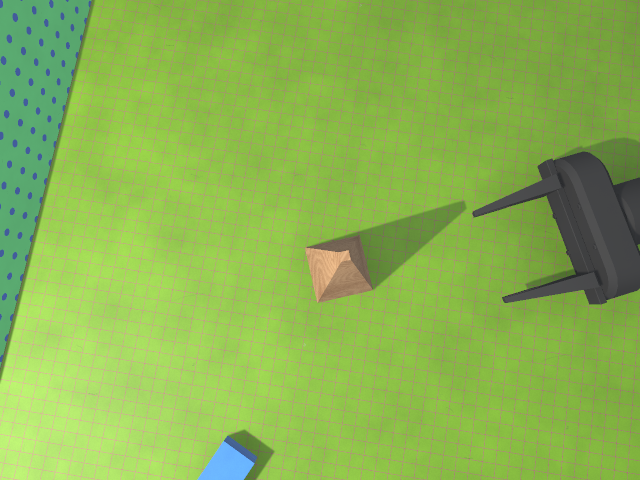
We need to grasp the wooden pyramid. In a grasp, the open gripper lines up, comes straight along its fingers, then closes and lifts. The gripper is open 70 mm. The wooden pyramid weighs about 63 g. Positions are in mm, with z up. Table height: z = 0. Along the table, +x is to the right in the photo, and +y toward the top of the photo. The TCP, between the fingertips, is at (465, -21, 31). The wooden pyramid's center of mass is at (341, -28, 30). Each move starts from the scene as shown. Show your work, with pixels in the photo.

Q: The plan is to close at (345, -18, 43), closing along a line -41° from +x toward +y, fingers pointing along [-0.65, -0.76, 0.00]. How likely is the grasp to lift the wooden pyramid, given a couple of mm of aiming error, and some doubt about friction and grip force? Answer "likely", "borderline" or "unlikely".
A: Open fingertips: (312, 223) and (378, 279)
Their height above the table: 43 mm
Way in: clear.
The fingers overlap it by 13 mm from their tips.
They meet a corner or a slope.
That's too steep for friction to hold.
Answer: unlikely

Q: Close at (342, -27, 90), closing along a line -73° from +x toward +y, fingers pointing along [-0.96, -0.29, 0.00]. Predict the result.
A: Open fingertips: (331, 211) and (360, 304)
Their height above the table: 90 mm
Way in: clear.
The fingers overlap it by 6 mm from their tips.
Width at the pads: 14 mm
Once gripped, the pads press on it about 10° from head-on.
Weight: about 63 g
Center of mass: (340, 265)
The pads can hold that.
Answer: It's held firmly, and lifts cleanly.

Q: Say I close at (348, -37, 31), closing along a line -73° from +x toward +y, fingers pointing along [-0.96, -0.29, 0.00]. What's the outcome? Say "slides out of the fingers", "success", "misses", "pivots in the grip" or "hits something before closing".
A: Open fingertips: (336, 236) and (361, 317)
Their height above the table: 31 mm
Way in: clear.
The fingers overlap it by 16 mm from their tips.
Width at the pads: 40 mm
Once gripped, the pads press on it about 15° from head-on.
Weight: about 63 g
Center of mass: (340, 265)
The pads can hold that.
Answer: success
